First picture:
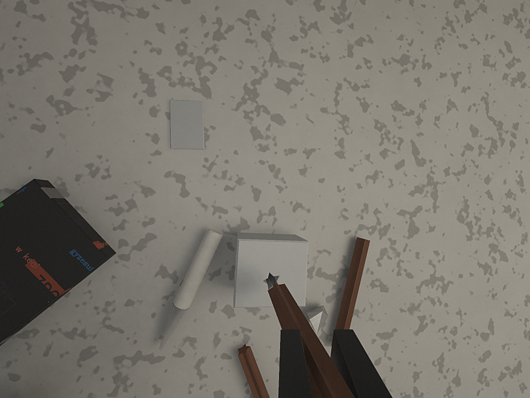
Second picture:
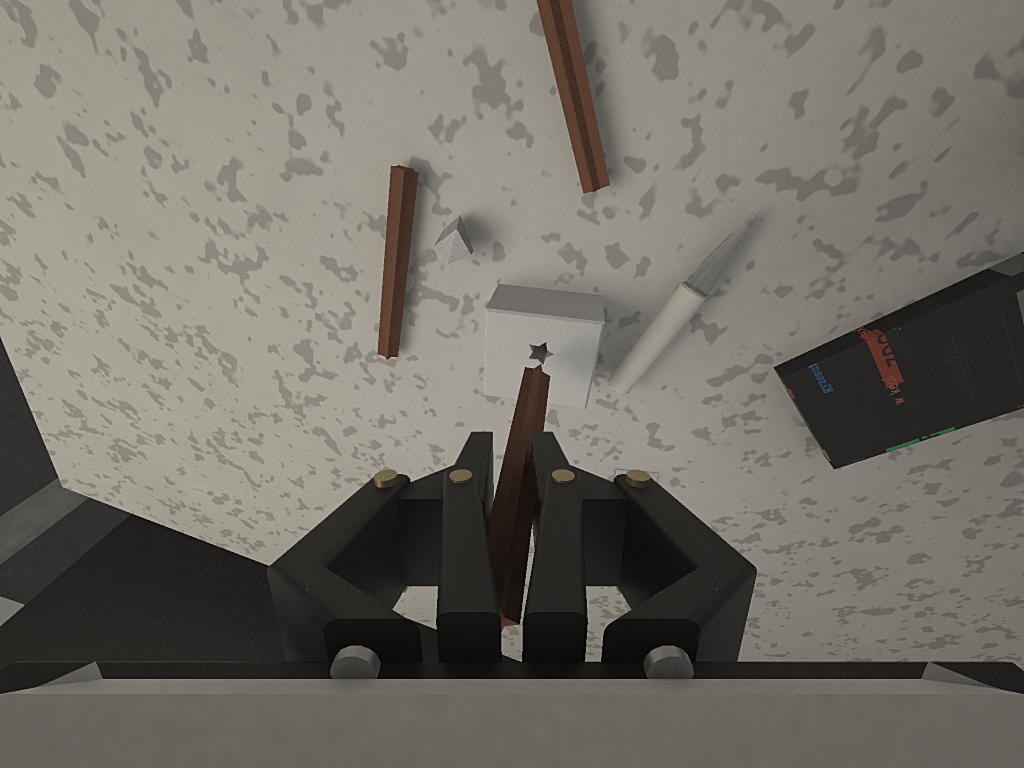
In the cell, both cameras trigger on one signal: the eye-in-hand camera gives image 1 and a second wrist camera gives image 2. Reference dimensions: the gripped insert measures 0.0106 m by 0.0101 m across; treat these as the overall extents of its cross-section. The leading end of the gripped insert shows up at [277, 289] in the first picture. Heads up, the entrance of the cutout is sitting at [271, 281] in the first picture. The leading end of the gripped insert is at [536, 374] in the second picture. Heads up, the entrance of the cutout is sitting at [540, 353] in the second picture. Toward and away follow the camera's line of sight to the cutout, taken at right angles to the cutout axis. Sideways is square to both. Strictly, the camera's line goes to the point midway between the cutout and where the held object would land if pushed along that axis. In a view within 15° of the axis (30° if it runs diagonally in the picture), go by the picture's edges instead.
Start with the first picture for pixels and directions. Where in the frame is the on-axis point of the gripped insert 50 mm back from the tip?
[309, 356]
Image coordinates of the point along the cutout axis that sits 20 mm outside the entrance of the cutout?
[278, 295]
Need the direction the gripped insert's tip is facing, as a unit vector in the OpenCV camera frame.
[-0.15, 0.03, 0.99]
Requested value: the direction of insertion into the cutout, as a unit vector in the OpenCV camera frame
[-0.15, 0.03, 0.99]
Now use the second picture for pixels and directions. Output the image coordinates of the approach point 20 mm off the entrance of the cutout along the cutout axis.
[535, 379]
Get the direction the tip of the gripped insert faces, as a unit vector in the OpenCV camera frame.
[0.15, -0.55, 0.82]
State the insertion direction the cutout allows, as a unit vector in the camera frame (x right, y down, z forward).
[0.15, -0.55, 0.82]
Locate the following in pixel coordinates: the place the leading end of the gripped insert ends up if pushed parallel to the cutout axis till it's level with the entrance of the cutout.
[539, 355]
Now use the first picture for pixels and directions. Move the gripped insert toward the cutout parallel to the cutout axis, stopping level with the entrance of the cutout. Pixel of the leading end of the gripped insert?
[272, 279]
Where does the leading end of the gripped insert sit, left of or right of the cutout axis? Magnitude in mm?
Right, 0.7 mm
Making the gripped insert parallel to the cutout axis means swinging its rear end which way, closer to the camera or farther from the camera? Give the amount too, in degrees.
0 degrees
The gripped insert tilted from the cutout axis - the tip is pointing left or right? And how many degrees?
0 degrees
